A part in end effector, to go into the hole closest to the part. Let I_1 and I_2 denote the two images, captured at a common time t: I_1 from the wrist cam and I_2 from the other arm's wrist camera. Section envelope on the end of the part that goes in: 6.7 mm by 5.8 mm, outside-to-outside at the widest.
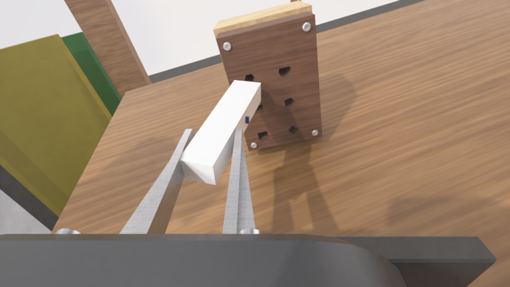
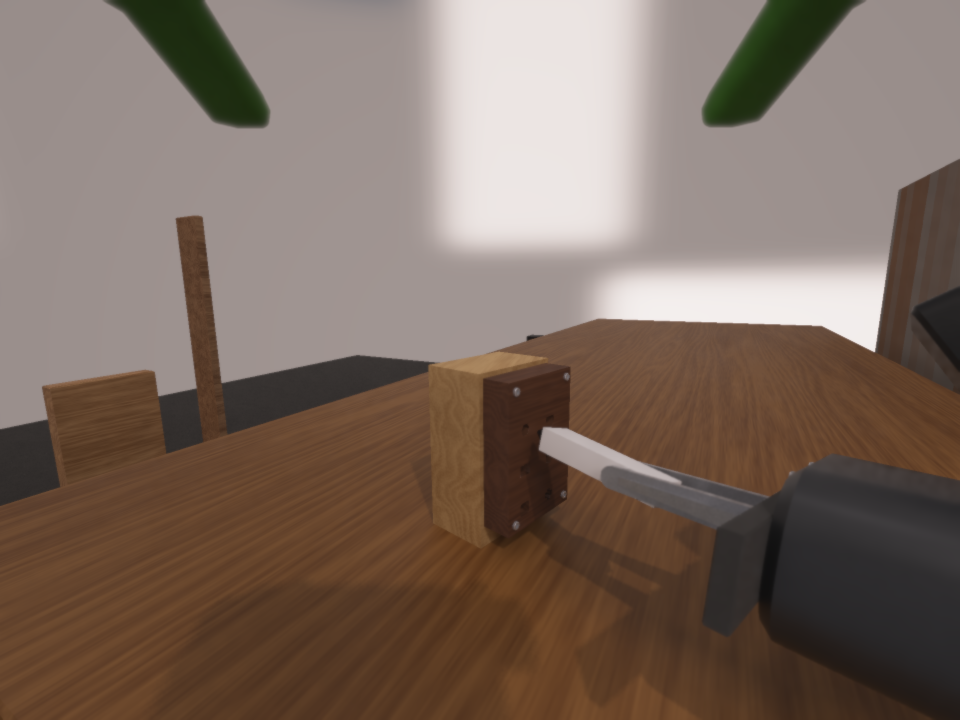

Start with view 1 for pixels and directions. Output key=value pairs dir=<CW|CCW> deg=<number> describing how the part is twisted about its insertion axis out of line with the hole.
dir=CW deg=12
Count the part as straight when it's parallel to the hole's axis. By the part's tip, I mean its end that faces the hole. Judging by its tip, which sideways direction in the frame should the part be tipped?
Left
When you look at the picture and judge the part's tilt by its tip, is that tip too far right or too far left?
The tip is too far right.
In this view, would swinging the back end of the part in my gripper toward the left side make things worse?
Yes
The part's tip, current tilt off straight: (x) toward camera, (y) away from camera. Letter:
x
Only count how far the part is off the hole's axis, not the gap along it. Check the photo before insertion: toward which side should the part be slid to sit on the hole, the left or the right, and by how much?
The left, 1.9 mm
